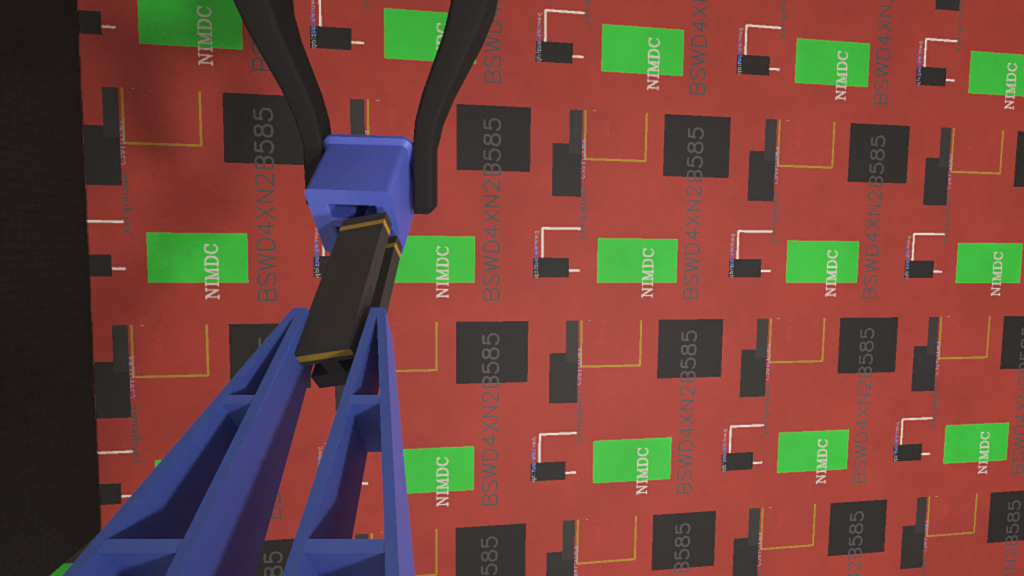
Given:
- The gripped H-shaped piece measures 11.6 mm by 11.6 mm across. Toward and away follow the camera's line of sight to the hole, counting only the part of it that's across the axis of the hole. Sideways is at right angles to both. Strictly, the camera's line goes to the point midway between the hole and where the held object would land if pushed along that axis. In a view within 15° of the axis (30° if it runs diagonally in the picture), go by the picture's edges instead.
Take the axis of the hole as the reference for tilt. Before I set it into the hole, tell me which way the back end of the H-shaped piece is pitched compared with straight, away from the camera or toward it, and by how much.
Toward the camera by 5.4°

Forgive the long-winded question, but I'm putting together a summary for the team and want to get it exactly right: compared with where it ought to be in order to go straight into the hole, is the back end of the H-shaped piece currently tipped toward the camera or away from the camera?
Toward

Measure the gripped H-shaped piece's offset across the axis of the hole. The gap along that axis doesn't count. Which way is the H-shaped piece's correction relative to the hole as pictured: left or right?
Left

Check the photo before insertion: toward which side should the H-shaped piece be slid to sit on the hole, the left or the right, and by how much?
The left, 5 mm

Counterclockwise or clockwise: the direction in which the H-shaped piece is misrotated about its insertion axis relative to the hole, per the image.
counterclockwise

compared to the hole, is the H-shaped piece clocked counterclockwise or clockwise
counterclockwise

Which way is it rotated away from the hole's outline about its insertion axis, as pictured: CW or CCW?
CCW

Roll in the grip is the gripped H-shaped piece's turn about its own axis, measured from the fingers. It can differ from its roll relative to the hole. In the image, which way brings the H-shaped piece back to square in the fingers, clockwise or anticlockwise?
clockwise

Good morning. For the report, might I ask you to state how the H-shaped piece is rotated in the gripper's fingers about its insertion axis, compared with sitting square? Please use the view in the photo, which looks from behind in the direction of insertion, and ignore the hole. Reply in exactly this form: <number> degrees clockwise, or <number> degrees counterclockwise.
12.4 degrees counterclockwise
